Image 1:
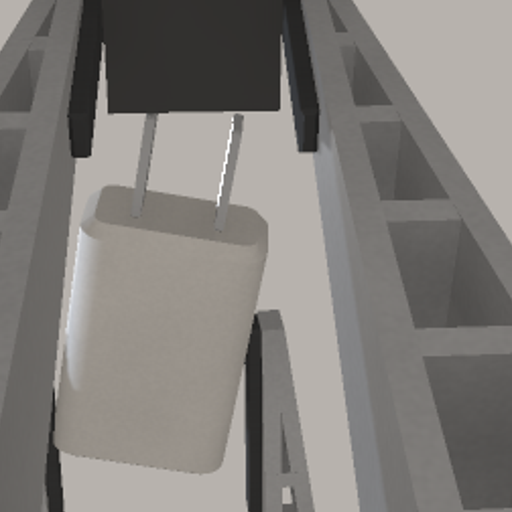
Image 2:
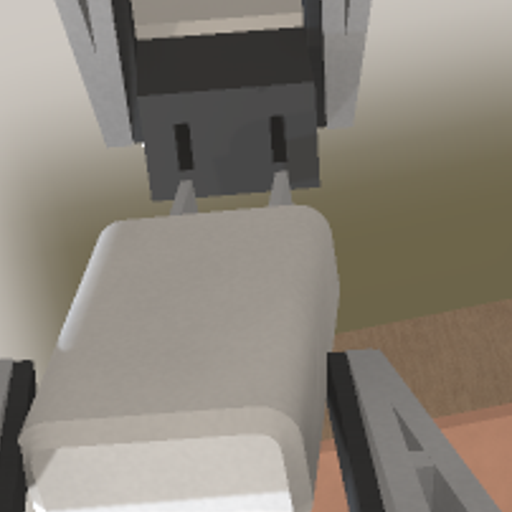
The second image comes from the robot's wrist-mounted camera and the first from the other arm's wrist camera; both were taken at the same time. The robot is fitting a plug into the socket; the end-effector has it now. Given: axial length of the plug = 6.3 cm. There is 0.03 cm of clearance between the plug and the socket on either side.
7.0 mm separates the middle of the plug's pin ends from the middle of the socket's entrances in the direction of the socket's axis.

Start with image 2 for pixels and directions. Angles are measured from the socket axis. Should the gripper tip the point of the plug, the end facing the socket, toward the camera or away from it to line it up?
Toward the camera

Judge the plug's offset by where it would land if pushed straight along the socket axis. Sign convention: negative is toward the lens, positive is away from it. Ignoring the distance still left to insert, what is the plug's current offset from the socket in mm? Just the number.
4

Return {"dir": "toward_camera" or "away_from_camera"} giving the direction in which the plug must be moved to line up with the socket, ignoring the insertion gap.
{"dir": "toward_camera"}

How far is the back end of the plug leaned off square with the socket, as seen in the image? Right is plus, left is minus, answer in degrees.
-10°

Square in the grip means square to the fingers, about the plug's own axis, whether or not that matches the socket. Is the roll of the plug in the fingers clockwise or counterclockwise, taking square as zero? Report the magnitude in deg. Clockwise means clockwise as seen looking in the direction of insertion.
Counterclockwise, 10°

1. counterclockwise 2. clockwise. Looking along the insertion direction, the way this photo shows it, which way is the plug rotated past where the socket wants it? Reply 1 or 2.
1

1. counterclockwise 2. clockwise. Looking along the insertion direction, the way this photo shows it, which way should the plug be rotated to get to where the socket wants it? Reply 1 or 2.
2

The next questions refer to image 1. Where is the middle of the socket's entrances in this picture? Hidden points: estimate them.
(194, 86)

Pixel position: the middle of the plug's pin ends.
(195, 114)

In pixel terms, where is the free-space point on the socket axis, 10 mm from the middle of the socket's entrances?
(195, 146)

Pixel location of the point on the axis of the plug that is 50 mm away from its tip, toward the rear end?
(149, 381)

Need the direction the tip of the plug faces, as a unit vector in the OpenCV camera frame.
[0.18, -0.89, -0.42]

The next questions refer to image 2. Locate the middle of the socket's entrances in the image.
(231, 143)

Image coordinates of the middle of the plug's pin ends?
(238, 196)

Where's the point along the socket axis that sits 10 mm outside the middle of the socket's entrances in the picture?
(235, 178)

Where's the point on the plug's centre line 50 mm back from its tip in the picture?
(182, 413)

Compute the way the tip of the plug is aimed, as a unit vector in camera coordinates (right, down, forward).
[0.06, -0.62, 0.78]

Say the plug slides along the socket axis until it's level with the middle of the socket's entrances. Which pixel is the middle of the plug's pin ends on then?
(235, 171)

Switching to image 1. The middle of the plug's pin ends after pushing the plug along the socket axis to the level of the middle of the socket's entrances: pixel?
(195, 72)

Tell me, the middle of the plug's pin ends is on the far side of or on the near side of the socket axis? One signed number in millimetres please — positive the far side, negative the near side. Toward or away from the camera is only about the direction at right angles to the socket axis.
4

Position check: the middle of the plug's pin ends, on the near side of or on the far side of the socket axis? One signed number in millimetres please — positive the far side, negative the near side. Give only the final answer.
4
